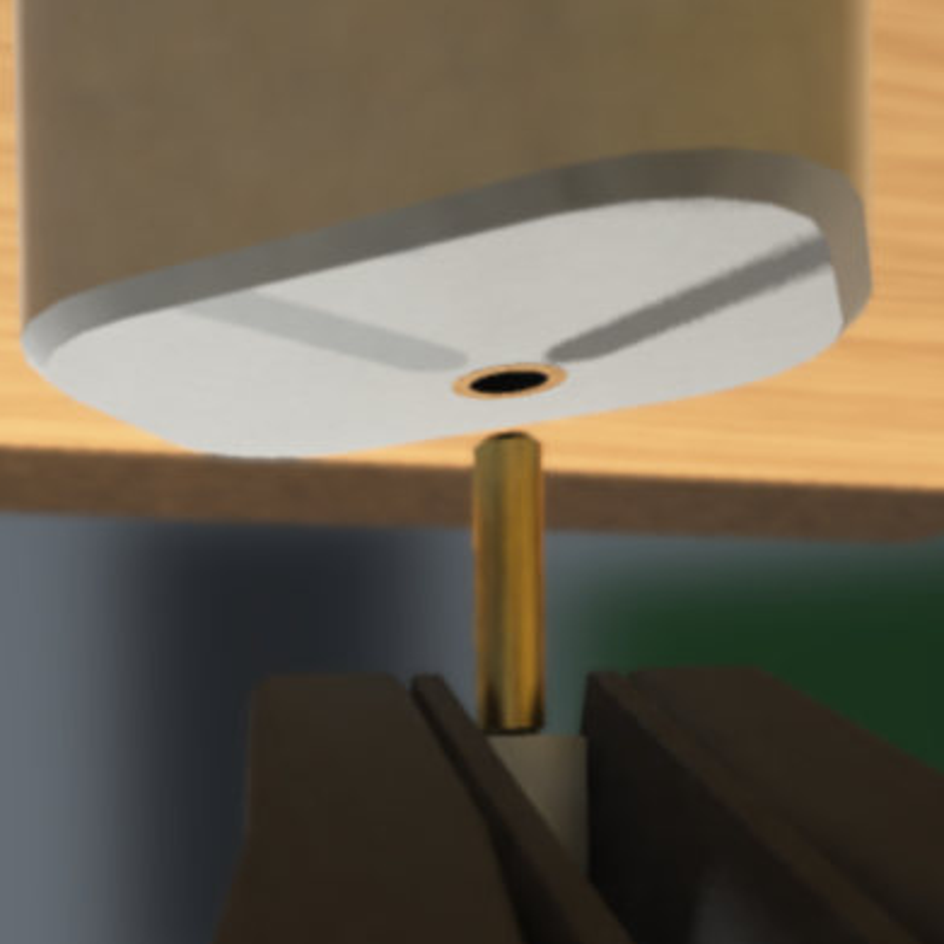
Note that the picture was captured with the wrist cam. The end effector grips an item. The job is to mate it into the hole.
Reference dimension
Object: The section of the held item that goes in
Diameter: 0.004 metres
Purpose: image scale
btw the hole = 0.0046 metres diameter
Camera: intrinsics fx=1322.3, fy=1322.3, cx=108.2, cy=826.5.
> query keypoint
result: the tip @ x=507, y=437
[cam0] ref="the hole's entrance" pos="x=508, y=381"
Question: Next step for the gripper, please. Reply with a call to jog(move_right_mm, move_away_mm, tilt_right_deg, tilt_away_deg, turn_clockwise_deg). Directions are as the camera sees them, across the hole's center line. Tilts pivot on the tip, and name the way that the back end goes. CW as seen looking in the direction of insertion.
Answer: jog(0.1, 0.2, 0, 0, 0)
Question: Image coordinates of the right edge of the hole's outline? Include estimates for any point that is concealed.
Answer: x=548, y=377
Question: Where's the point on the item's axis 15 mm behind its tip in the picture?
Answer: x=510, y=688
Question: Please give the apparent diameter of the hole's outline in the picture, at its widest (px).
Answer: 80 px
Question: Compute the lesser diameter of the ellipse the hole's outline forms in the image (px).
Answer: 23 px
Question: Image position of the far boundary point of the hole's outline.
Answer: x=508, y=392
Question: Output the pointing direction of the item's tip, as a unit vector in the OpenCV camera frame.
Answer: [-0.02, -1.00, -0.02]
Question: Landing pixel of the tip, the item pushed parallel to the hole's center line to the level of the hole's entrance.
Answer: x=506, y=381
